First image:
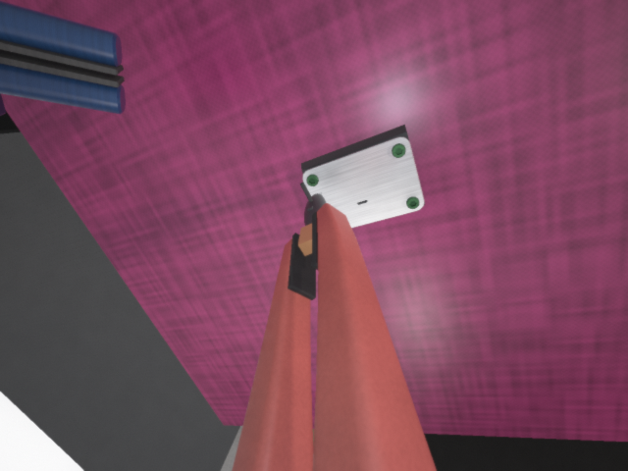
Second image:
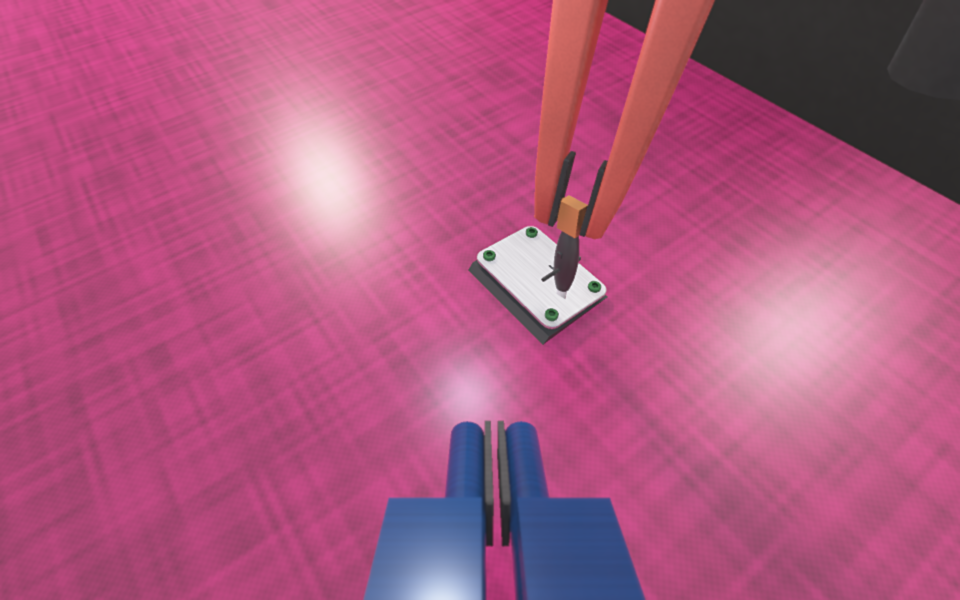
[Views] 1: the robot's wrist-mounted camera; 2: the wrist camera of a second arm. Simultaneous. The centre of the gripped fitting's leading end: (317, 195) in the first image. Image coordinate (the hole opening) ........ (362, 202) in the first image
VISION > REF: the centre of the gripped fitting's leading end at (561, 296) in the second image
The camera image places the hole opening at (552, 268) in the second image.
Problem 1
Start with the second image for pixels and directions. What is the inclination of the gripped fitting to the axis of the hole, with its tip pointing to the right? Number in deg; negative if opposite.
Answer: 5.8

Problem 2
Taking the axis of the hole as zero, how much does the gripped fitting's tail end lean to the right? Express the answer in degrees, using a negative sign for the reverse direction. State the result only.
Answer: -5.8

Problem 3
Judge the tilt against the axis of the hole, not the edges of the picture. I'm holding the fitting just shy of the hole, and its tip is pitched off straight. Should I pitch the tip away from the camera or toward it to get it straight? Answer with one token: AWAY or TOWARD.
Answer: AWAY

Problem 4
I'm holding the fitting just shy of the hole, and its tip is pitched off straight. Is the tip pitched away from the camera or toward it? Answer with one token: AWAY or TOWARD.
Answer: TOWARD

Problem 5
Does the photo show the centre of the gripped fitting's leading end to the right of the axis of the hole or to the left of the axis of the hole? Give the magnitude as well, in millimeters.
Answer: Right, 7 mm

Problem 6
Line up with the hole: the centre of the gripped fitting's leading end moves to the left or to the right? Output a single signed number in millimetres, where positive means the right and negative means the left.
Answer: -7

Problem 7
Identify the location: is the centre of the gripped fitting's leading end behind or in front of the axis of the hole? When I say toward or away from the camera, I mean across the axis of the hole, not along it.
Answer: In front

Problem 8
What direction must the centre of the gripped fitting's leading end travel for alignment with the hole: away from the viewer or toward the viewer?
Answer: Away
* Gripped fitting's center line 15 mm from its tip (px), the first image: (316, 207)
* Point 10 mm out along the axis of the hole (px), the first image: (361, 211)
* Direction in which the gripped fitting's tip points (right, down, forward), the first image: [0.04, -0.50, 0.86]
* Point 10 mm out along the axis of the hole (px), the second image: (556, 254)
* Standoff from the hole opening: 8 mm
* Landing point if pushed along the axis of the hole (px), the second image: (558, 306)
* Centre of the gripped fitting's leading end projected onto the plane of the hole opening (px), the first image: (320, 189)
